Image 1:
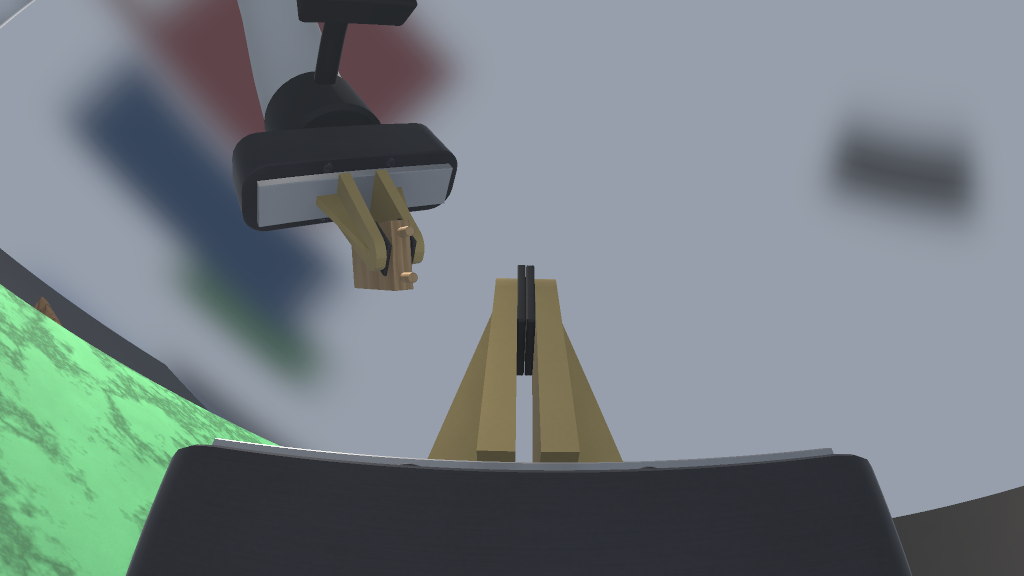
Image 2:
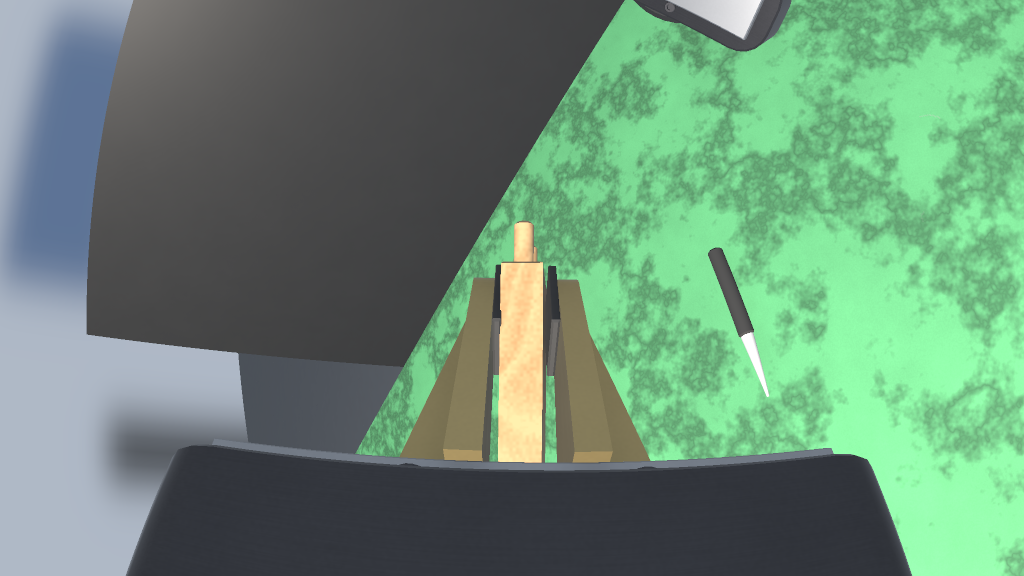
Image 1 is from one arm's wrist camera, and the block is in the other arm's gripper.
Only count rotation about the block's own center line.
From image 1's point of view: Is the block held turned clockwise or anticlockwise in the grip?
Clockwise
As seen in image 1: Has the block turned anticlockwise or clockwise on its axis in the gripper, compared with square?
Clockwise
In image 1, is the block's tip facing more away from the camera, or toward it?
Toward
